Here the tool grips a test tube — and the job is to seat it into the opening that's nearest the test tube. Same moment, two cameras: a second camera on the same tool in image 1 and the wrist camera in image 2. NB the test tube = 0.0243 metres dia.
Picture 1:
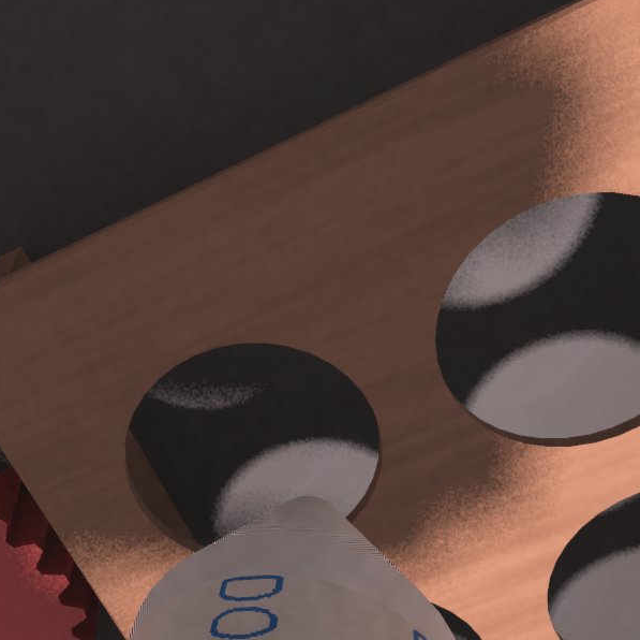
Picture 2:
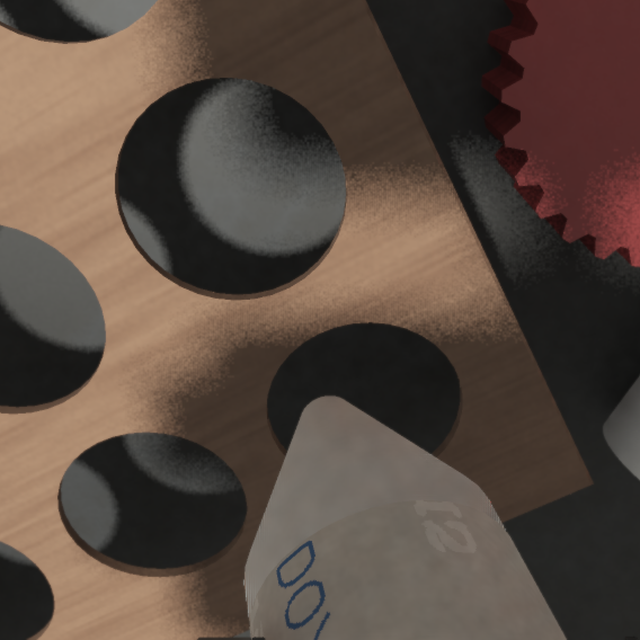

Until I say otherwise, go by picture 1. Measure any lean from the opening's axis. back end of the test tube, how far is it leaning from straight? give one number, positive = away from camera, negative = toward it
-6°
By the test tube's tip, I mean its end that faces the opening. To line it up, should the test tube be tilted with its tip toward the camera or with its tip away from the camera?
Tilt it 6° with its tip toward the camera.
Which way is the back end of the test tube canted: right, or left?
It's canted left.
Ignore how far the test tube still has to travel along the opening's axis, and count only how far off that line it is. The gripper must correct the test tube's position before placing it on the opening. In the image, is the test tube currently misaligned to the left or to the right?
To the right
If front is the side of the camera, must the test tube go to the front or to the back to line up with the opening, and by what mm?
To the front, 4.2 mm.
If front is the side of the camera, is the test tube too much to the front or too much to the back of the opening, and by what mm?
Too much to the back, 4.2 mm.
